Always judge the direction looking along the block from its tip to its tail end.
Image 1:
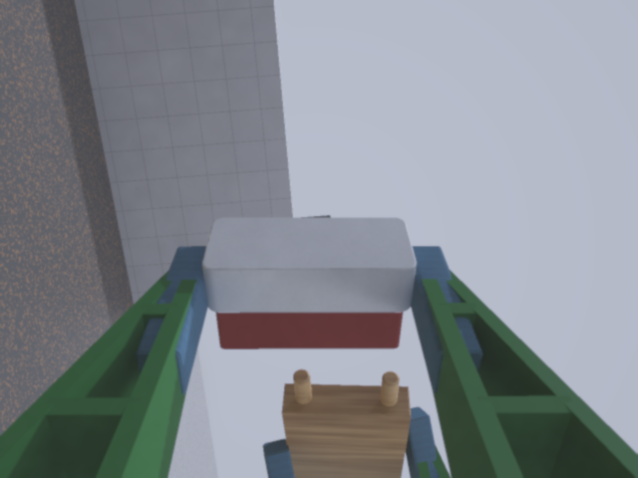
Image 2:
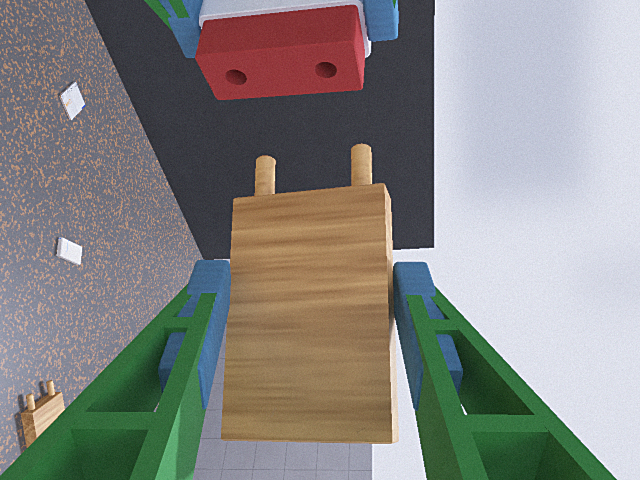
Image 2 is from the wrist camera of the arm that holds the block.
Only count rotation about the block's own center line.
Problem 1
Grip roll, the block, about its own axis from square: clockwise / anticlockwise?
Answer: Clockwise
